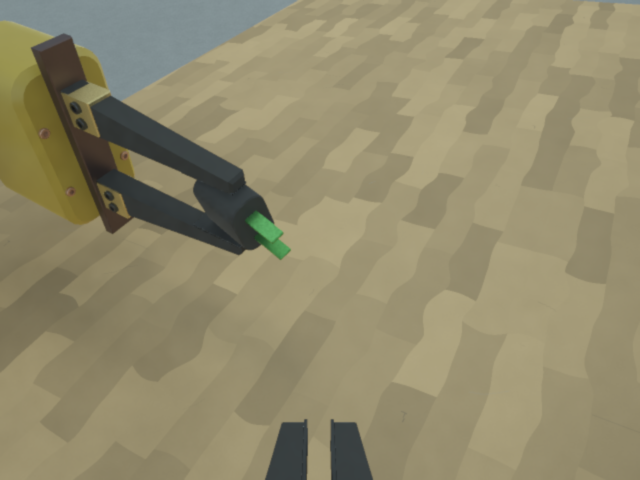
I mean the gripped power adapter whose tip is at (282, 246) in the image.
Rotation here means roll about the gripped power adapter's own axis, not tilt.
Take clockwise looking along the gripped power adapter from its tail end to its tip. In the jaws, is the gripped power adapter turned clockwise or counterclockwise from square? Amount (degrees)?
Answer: 16 degrees clockwise
